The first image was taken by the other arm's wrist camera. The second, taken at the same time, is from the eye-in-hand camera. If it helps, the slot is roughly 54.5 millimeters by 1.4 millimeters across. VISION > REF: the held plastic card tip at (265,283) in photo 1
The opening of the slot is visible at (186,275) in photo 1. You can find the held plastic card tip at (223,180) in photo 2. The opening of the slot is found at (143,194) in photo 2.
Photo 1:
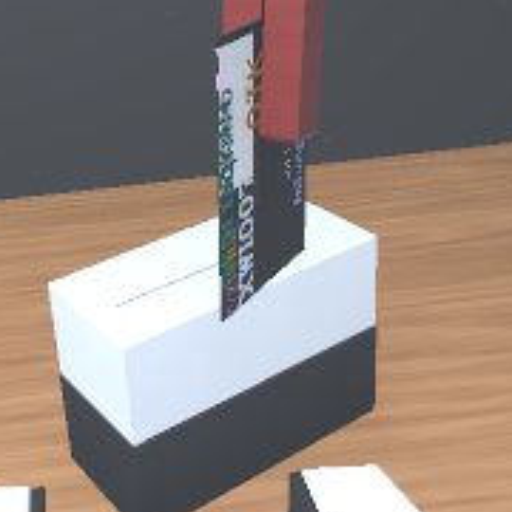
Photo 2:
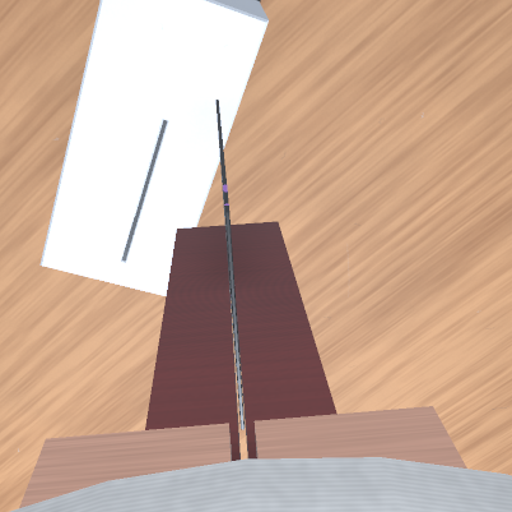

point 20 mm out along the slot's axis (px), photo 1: (182,222)
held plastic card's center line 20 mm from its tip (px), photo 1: (265,226)
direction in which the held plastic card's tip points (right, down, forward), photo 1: [0.05, 0.92, 0.38]
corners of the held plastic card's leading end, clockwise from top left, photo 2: (216,103), (218,103), (229,249), (226,249)
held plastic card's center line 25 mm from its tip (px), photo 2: (225,211)
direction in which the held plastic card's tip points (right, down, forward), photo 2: [-0.07, -0.44, 0.90]
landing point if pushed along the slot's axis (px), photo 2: (222,177)
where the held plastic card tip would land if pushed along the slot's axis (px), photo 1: (265,289)
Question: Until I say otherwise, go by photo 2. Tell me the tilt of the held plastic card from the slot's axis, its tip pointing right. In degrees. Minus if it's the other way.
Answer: 0
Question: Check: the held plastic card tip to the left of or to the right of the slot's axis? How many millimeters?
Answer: 26.1 mm right
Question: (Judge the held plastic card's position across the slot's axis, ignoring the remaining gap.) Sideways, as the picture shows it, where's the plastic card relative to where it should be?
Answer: Too far right
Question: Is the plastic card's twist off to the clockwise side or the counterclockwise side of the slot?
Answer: counterclockwise
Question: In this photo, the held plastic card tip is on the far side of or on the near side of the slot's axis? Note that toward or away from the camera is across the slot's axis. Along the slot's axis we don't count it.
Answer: near side
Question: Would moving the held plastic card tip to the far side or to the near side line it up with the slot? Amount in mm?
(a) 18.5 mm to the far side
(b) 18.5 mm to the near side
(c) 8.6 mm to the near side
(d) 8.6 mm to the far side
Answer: d
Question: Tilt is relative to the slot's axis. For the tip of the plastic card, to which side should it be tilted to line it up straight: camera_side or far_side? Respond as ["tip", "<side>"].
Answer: ["tip", "camera_side"]
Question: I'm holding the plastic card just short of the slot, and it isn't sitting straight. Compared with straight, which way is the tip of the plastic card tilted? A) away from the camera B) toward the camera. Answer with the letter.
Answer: A
